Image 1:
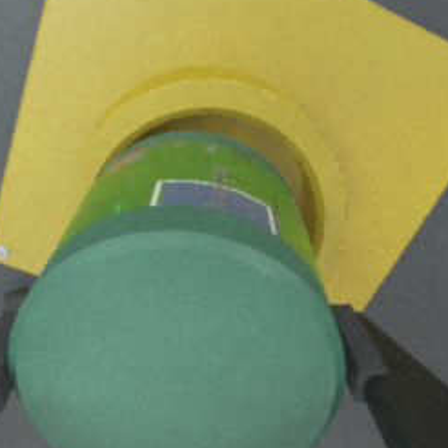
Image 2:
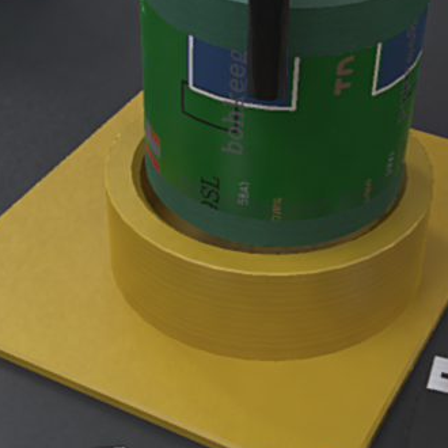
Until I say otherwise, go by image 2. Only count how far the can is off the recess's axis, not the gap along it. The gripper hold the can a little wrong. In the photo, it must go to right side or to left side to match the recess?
Left side

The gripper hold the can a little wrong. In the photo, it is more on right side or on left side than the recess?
Right side

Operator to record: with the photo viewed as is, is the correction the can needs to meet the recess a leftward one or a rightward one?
Leftward

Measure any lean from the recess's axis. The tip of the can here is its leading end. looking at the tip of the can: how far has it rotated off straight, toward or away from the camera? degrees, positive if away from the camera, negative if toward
+3°

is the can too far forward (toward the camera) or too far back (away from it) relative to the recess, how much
too far forward, 4.3 mm

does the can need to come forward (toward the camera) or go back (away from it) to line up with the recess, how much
back, 4.3 mm

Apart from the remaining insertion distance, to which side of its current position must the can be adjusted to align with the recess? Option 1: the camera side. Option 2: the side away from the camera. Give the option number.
2
